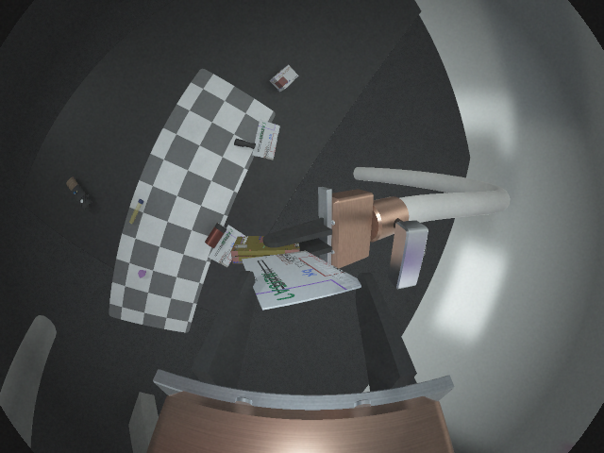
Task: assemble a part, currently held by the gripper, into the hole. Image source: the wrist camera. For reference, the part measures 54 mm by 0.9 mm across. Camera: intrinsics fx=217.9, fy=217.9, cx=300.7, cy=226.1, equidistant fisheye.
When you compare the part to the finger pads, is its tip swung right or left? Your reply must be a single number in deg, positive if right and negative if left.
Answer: -22
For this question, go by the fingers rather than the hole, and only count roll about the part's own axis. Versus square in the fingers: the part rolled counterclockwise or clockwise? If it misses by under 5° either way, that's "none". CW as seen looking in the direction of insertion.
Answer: none
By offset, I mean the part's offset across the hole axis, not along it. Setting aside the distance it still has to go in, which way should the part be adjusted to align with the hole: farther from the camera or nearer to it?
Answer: Farther
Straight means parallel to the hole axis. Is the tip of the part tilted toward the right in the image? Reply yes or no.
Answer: no
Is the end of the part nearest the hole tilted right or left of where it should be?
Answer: left
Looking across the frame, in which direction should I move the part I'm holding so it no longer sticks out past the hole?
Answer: To the left.
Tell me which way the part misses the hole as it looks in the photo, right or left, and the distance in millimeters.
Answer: Right, 8 millimeters
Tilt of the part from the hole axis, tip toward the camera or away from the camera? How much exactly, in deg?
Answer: Away, 16°
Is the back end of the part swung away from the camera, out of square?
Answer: No
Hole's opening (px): [264, 255]
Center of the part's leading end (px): [274, 255]
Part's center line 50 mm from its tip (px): [294, 274]
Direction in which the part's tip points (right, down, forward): [-0.35, -0.10, 0.93]
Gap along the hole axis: 14 mm
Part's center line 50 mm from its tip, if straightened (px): [272, 293]
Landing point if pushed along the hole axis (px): [275, 247]
